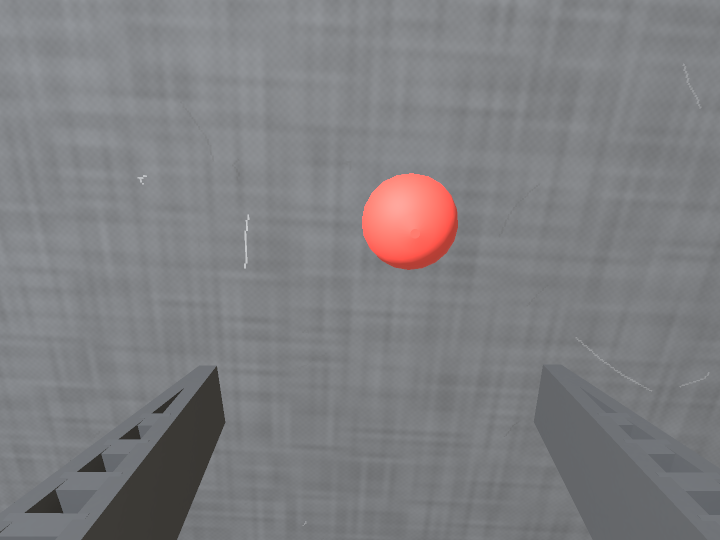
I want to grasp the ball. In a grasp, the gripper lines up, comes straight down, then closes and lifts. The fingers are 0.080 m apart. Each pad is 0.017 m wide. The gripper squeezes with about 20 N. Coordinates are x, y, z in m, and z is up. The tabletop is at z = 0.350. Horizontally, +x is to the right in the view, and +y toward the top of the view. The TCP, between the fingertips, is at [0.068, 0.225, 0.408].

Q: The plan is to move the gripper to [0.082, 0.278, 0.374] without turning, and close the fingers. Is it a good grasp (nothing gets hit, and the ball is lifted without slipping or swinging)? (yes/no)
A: no

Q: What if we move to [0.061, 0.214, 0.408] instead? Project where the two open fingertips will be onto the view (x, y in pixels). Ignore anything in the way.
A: [201, 429] and [507, 429]

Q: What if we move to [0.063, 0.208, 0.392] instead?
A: [228, 406] and [491, 406]

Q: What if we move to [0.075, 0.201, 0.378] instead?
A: [281, 399] and [515, 398]

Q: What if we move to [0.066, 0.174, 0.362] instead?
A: [271, 430] and [469, 429]
